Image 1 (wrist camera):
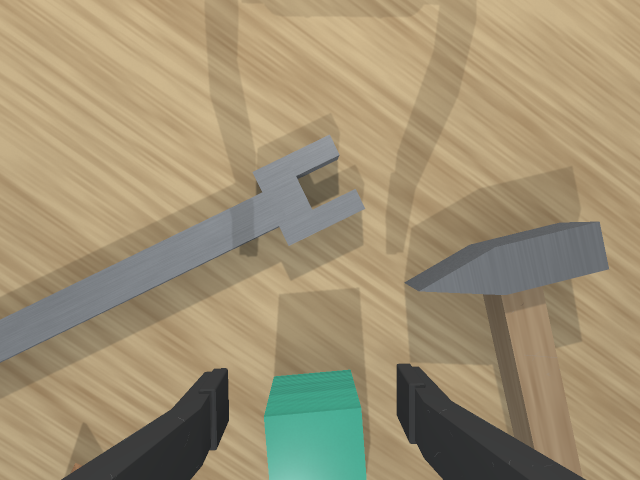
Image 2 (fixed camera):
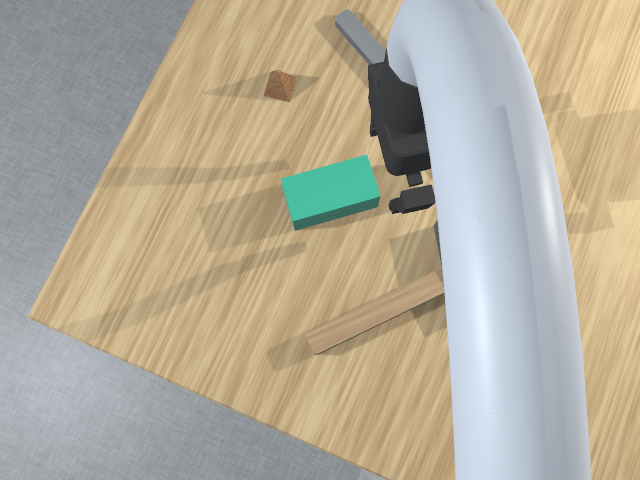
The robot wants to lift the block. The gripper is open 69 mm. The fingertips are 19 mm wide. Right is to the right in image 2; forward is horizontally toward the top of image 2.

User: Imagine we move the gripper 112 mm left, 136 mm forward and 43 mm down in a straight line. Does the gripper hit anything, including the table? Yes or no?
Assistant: Yes
